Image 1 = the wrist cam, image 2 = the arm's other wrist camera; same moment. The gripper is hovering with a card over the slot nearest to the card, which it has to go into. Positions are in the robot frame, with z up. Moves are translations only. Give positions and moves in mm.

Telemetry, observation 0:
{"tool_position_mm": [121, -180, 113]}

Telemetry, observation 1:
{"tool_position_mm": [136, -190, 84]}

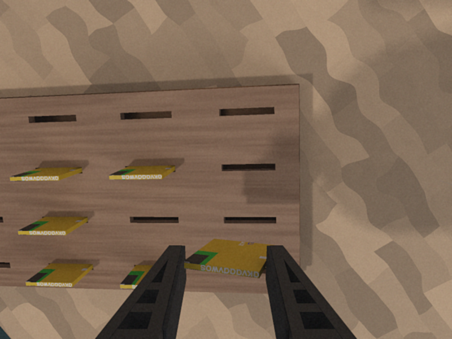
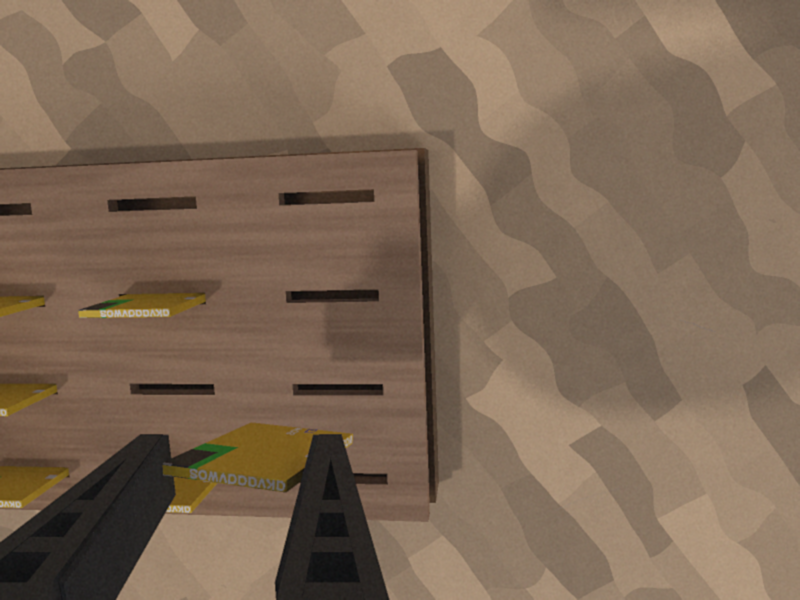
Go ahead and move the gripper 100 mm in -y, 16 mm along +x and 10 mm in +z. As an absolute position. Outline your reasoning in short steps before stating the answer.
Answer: Now at [136, -190, 84]
Move by [16, -100, 10]
x: 136 + 16 = 152
y: -190 - 100 = -290
z: 84 + 10 = 94
Final answer: [152, -290, 94]
